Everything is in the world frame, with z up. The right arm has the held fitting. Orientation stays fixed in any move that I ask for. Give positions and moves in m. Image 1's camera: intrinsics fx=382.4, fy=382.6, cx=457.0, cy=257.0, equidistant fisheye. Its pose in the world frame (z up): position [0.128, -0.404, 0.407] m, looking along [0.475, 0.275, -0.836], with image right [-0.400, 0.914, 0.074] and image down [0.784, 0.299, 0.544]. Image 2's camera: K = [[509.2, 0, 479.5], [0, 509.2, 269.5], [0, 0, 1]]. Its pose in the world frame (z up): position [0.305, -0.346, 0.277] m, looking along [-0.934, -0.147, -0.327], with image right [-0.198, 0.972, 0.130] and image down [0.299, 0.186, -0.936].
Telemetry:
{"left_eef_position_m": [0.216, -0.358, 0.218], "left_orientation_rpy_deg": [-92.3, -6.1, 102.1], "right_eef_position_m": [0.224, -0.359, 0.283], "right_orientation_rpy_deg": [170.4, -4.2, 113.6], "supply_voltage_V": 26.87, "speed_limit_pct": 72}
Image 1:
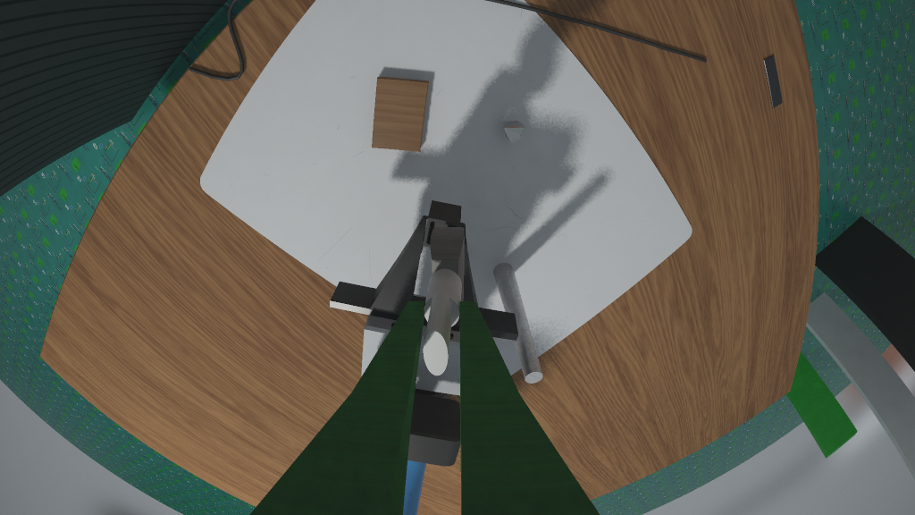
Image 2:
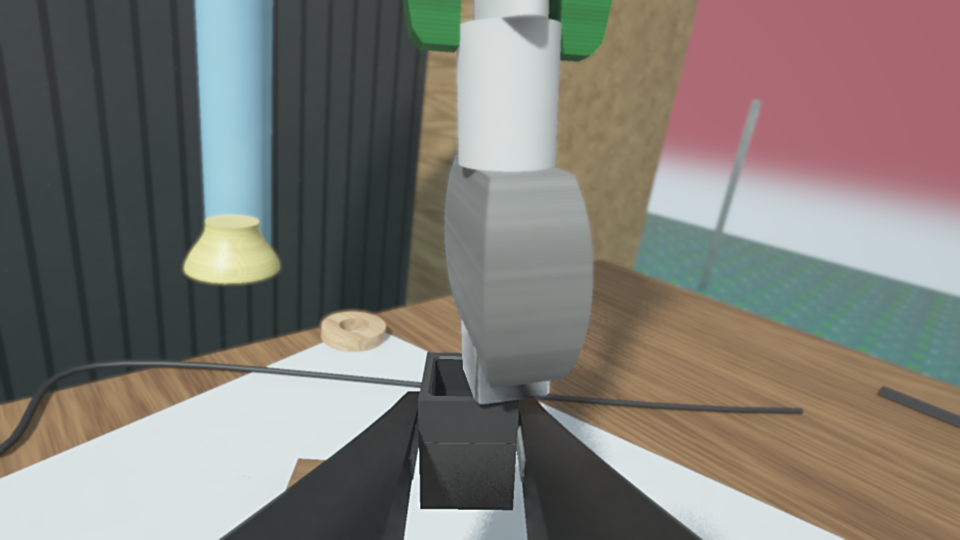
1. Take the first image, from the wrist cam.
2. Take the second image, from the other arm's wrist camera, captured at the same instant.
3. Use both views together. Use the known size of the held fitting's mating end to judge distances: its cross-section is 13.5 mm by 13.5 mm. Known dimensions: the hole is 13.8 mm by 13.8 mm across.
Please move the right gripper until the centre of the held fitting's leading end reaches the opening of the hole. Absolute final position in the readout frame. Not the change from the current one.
[0.222, -0.366, 0.281]
